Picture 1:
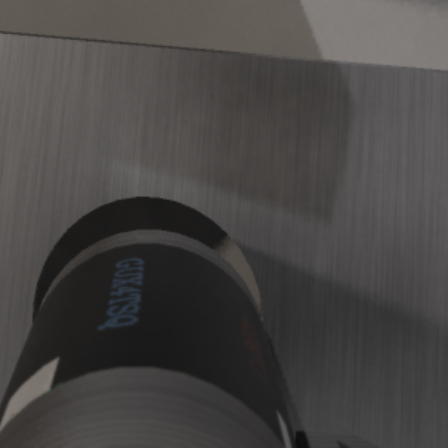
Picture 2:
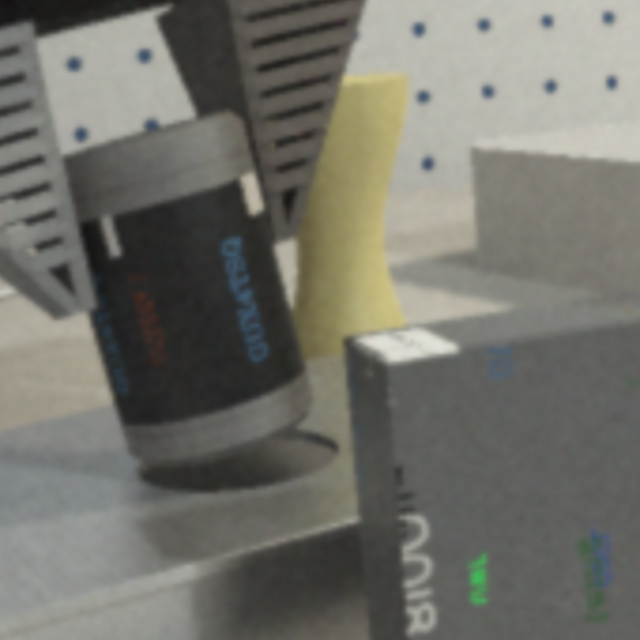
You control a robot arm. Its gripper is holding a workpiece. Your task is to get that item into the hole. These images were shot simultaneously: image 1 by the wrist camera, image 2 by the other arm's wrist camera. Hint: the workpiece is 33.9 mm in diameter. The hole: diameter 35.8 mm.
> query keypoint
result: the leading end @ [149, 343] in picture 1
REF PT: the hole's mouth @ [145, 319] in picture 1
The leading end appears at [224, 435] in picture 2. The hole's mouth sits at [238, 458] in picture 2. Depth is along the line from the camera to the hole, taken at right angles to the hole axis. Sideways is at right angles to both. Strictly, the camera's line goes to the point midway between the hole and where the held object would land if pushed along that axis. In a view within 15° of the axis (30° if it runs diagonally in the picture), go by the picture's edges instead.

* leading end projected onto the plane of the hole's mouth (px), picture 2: [226, 457]
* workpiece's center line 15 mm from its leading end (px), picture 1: [146, 396]
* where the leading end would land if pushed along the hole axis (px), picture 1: [153, 335]
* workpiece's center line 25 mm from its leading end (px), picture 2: [186, 299]

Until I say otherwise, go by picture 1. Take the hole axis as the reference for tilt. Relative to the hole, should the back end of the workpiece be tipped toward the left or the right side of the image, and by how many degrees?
Toward the left side, 9 degrees

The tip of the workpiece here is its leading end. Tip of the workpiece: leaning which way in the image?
Left
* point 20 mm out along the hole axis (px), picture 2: [226, 347]
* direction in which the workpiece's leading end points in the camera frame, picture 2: [0.22, 0.92, 0.33]

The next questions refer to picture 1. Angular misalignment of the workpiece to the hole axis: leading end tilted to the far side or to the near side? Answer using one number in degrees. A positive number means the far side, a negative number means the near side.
-3

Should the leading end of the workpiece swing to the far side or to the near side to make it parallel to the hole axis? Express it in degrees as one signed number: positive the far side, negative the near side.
3

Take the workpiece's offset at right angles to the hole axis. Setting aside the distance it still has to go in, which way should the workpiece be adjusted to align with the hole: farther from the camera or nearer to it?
Nearer

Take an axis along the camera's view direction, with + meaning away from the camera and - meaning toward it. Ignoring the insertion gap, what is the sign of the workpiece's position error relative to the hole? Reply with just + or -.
+
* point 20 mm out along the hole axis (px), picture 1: [122, 366]

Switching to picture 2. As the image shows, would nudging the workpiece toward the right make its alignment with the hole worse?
No

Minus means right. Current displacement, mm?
2 mm
